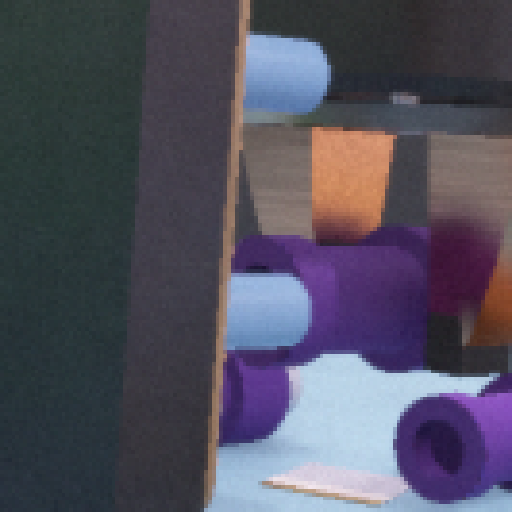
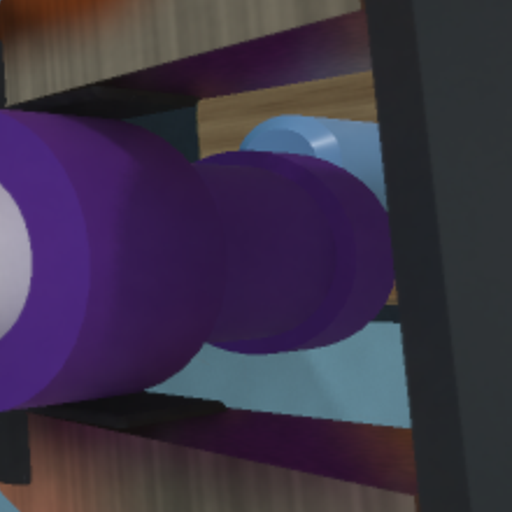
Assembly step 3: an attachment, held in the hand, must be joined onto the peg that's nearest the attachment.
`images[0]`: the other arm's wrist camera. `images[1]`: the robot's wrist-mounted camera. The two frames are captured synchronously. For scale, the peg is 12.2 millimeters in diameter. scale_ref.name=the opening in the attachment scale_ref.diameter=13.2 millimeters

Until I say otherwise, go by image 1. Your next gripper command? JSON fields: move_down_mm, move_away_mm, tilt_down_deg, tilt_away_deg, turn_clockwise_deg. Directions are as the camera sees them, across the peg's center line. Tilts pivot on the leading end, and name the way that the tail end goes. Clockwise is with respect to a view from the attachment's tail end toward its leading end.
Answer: {"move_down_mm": 1.8, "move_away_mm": -10.7, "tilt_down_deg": 0, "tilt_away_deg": 0, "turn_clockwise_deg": 0}
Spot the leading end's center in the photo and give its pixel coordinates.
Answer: (257, 301)
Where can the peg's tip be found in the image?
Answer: (293, 310)
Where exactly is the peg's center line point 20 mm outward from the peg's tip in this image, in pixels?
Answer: (373, 309)
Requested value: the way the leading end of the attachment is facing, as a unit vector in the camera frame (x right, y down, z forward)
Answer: [-0.77, -0.02, -0.64]
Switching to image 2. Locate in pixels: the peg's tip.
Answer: (277, 162)
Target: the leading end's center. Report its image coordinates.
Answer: (281, 250)
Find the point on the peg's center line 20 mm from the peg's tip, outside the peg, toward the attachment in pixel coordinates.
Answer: (175, 157)
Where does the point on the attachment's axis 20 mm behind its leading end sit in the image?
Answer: (177, 252)
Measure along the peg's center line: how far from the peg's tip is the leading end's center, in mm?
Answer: 2 mm
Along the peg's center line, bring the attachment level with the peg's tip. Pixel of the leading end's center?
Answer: (288, 250)
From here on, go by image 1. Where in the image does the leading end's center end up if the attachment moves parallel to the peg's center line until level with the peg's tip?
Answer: (250, 301)
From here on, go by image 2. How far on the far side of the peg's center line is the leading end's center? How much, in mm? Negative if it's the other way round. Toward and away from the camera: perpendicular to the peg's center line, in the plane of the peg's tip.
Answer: -1
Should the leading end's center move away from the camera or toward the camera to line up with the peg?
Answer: away
